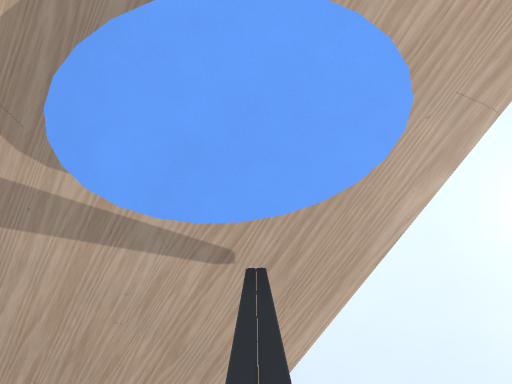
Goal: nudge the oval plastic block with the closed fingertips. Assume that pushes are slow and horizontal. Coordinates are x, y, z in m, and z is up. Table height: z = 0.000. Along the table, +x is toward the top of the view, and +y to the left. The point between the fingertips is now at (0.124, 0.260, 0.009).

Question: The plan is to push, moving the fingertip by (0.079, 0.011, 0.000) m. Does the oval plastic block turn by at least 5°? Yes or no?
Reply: No

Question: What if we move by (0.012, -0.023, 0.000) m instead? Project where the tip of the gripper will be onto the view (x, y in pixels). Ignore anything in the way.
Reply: (300, 253)

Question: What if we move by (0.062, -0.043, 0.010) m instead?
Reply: (356, 161)

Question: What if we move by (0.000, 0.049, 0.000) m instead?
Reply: (162, 274)
